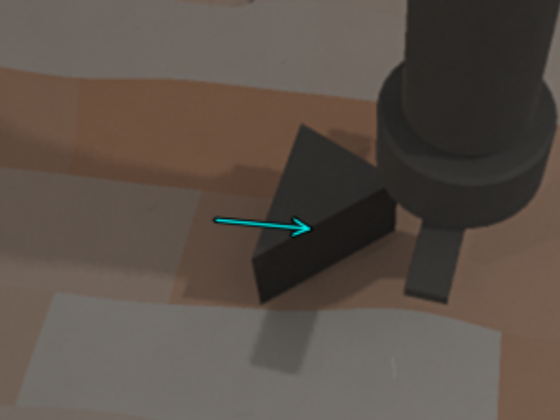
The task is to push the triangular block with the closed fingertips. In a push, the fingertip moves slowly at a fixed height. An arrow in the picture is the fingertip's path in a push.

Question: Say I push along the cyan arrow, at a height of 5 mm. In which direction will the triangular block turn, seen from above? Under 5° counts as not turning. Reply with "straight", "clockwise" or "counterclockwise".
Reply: straight

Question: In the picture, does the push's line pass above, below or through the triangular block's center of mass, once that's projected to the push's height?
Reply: Through it

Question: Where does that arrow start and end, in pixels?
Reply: From (216, 220) to (308, 228)
